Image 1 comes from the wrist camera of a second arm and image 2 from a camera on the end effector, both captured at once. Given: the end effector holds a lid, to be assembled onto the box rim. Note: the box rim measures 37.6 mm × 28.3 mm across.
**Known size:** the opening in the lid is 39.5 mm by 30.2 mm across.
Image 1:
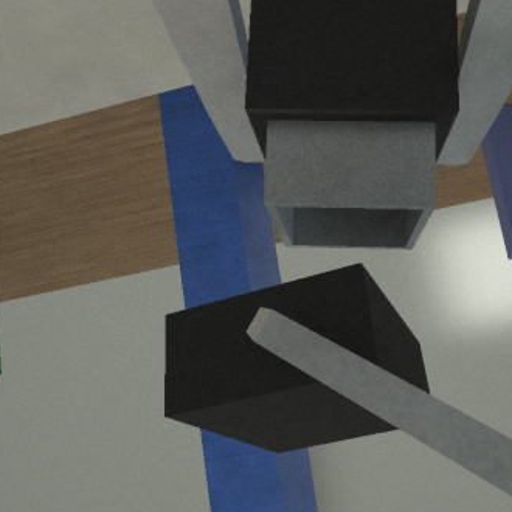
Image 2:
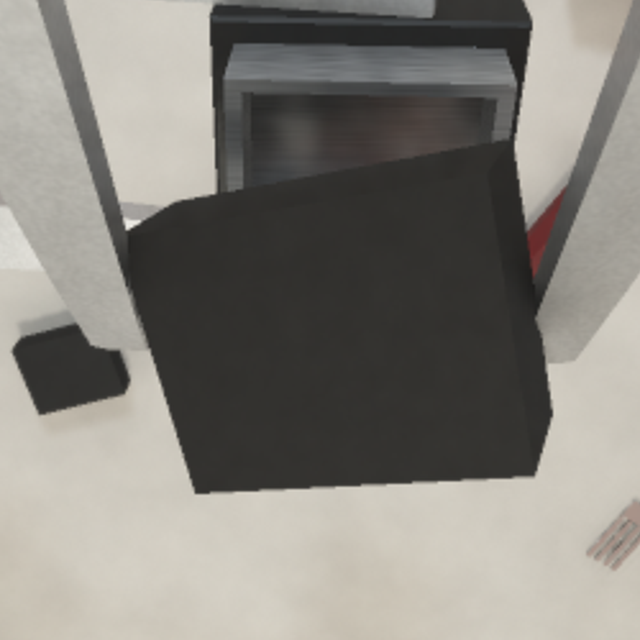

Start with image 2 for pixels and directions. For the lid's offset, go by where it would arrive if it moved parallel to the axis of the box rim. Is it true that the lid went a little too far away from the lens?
Yes
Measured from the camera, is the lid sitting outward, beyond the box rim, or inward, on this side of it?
Outward
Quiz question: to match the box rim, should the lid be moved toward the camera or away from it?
Toward it
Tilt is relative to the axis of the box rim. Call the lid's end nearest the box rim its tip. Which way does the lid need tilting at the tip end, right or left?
Left
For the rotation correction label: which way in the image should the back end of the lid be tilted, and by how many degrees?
Right, 16°
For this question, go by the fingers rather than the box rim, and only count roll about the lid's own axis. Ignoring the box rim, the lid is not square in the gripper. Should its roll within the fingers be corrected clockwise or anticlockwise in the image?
Clockwise
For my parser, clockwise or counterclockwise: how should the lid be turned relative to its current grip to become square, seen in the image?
clockwise
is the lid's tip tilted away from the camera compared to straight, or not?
yes
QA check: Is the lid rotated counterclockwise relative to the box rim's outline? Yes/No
Yes
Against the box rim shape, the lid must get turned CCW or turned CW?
CW
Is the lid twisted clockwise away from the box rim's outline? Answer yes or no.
No
